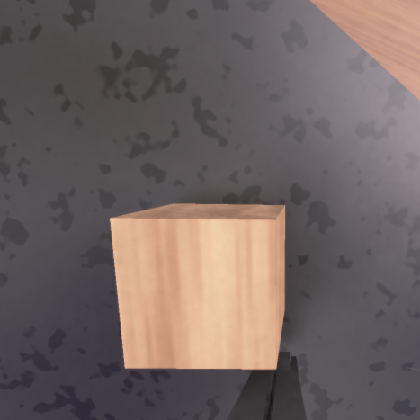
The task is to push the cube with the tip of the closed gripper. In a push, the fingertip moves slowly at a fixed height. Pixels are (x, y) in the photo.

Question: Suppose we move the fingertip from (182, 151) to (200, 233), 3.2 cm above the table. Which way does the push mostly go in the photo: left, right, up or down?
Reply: down

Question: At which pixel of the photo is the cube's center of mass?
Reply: (217, 274)

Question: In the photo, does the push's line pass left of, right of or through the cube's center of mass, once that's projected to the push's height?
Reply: Through it

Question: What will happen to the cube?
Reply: It slides along with almost no turn.
